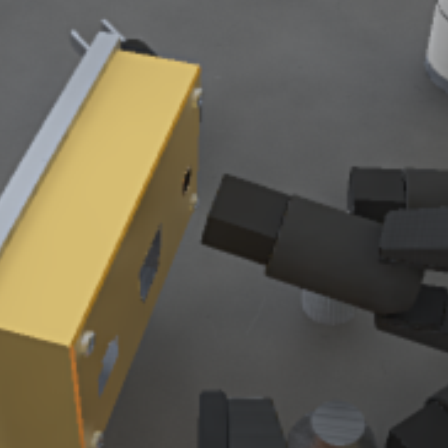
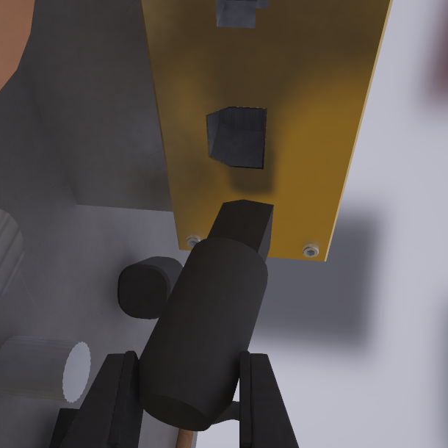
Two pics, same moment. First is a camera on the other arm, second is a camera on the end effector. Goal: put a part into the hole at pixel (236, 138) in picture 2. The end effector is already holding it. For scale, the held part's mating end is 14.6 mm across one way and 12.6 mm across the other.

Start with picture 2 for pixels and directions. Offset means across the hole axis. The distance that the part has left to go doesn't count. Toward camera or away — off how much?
16.7 mm away from the camera.
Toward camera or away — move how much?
16.7 mm toward the camera.
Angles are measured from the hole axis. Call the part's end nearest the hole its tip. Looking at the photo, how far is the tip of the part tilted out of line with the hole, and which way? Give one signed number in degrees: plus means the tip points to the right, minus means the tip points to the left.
9°
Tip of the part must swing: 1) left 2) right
1
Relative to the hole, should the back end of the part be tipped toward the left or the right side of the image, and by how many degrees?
Toward the right side, 9 degrees
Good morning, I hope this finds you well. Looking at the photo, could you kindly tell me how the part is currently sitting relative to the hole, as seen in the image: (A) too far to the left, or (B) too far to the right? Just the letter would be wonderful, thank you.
B
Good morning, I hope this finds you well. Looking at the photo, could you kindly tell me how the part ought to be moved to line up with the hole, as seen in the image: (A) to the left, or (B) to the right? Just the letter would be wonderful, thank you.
A
